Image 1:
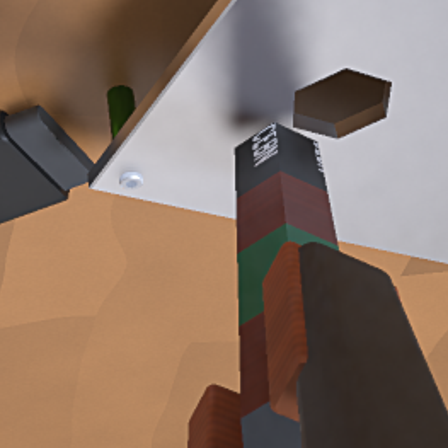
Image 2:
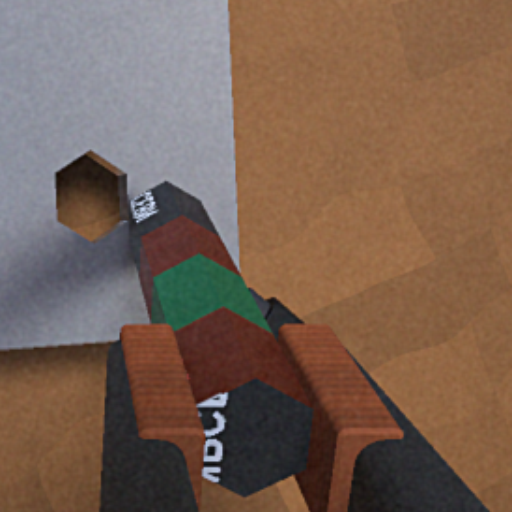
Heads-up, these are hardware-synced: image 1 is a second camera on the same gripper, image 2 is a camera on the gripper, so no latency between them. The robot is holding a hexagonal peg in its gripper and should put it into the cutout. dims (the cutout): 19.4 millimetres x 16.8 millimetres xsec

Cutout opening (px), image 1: (341,104)
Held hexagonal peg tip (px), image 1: (277,167)
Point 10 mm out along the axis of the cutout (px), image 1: (352,151)
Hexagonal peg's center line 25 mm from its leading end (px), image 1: (284,223)
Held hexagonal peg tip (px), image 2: (164,219)
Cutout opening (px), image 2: (92,196)
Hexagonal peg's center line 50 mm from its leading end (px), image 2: (201,314)
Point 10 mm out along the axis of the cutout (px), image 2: (116,191)
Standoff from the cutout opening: 4.8 mm
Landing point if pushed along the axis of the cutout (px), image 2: (151,221)
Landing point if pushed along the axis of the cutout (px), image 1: (273,145)
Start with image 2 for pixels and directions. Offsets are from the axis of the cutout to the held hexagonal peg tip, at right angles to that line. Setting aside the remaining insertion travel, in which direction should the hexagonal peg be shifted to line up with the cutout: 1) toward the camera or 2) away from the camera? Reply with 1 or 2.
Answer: 1
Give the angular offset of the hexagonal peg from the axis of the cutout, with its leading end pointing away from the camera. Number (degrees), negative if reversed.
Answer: +29.5
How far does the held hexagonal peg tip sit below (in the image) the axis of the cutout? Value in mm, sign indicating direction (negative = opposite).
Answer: +7.4
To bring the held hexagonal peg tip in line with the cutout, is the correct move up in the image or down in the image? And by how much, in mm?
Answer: Up, 7.4 mm
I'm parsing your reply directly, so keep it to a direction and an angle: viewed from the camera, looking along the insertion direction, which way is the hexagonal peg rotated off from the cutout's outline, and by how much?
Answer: counterclockwise 2.3°
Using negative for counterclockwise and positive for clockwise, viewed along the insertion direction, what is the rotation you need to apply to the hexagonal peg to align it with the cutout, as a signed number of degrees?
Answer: +2.3°
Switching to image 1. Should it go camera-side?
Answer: Yes.
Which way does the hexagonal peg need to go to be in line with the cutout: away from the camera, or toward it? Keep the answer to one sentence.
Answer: It needs to go toward the camera.
